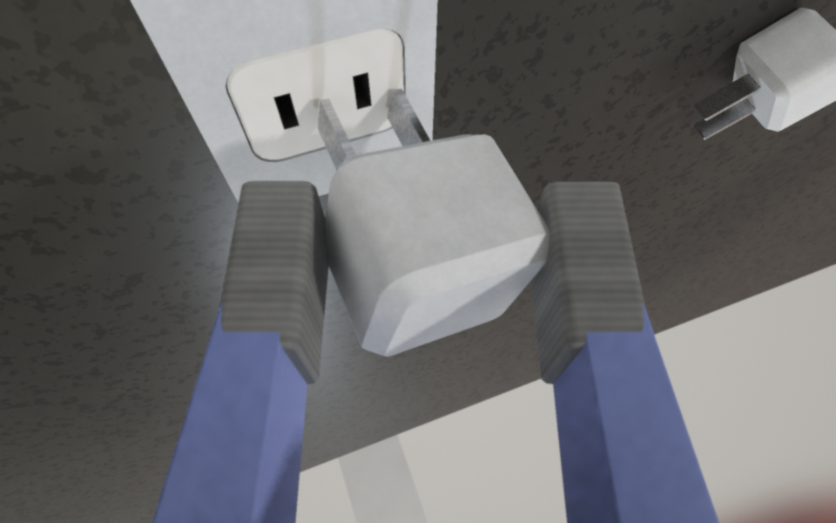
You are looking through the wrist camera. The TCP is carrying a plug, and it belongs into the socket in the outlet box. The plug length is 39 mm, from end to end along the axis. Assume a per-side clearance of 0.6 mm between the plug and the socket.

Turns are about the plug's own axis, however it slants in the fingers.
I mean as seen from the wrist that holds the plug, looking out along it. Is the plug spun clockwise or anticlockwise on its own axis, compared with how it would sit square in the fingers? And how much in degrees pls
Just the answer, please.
Clockwise, 14°
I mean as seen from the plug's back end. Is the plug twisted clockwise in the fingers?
Yes
